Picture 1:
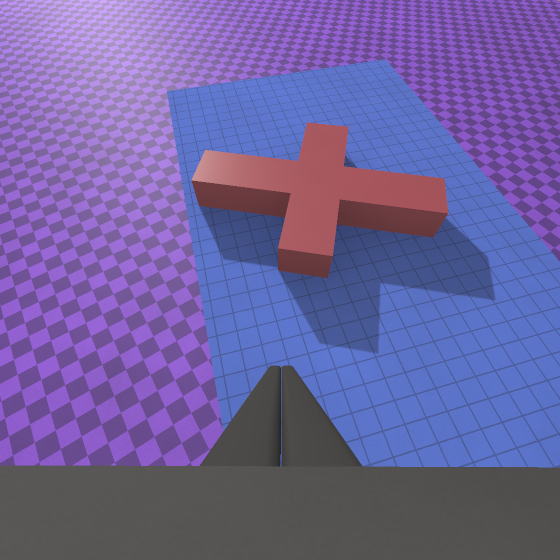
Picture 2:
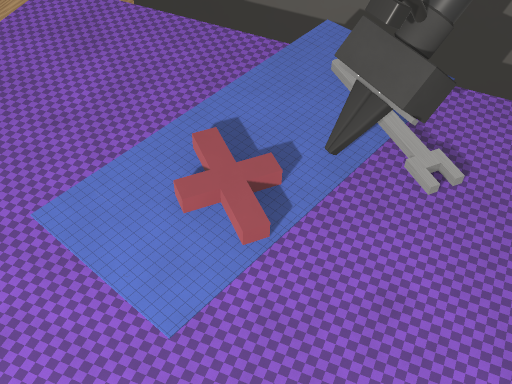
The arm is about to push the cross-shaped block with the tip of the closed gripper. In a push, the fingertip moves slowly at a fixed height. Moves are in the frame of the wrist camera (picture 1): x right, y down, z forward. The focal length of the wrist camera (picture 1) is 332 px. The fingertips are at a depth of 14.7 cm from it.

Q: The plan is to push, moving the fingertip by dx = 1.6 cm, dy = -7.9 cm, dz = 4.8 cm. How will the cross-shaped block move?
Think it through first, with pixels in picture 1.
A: The push goes from (281, 378) to (307, 219).
In picture 1, it goes mostly up.
The center of mass is at (316, 192).
The push's line passes through the center of mass.
Pushing up, through the center of mass, slides it with almost no turn.
Answer: It slides along with almost no turn.
